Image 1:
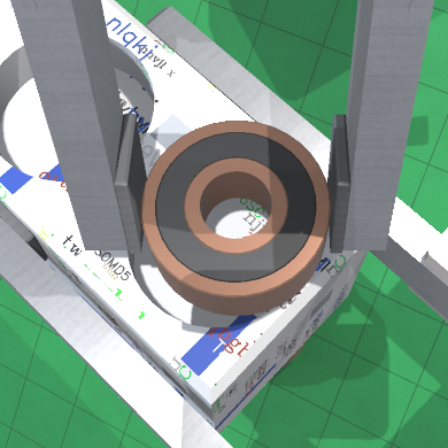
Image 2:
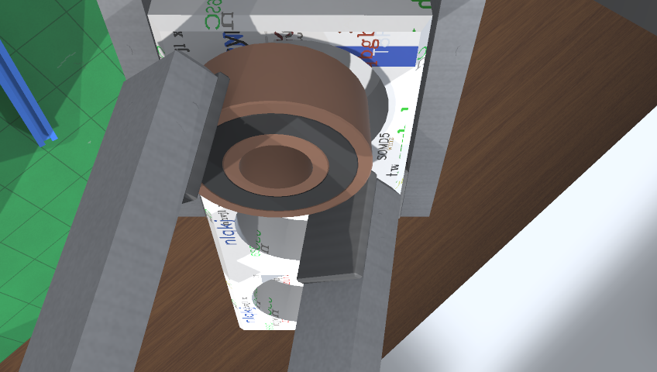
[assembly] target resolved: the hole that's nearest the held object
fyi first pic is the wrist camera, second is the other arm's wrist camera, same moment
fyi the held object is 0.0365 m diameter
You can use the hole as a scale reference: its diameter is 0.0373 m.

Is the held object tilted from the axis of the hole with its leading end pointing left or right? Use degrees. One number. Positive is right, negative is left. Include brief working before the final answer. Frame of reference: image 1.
Leading end at (238, 229)
10 mm back along its center line: (236, 211)
If it were straight, that would be at (238, 211)
The difference has a component of 1.8 px left
At about 5.11 px/mm, that's 1.8 / 5.11 = 0.4 mm
Its tail end leans asin(0.4 / 10) = 2° that way, so its leading end points right
=> 2
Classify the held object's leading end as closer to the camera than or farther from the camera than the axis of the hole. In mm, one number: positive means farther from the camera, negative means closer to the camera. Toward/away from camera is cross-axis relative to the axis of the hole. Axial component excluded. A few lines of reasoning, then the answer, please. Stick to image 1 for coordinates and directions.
Image 1: leading end at (238, 229), hole at (217, 239)
Image 2: leading end at (277, 111), hole at (298, 110)
Let g be the gap along the axis, d the offset away from image 1's camera, and s the offset to the right in image 1
s ≈ 4.4 mm
In image 1 it looks 1.9 mm out along the axis: 0.32 g + 0.95 d - 0.03 s = 1.9
In image 2 it looks 0.4 mm out along the axis: 0.73 g + 0.51 d - 0.45 s = 0.4
Solving: g = 2.3 mm, d = 1.4 mm
=> 1.4
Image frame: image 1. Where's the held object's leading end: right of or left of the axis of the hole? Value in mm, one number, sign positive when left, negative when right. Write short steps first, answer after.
Leading end at (238, 229), hole at (217, 239)
Gap along the axis ≈ 2.3 mm
Pushed straight in, it lands at (238, 232)
Its miss has a component of 21.0 px right
Scale that way ≈ 4.81 px/mm
Offset = 21.0 / 4.81 = 4.4 mm
=> -4.4
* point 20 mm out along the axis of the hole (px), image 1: (215, 204)
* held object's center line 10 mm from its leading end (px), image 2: (276, 151)
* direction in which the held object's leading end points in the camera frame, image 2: [-0.03, -0.83, 0.56]
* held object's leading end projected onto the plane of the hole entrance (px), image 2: (278, 103)
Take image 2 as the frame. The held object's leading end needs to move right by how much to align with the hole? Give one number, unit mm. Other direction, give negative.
4.2
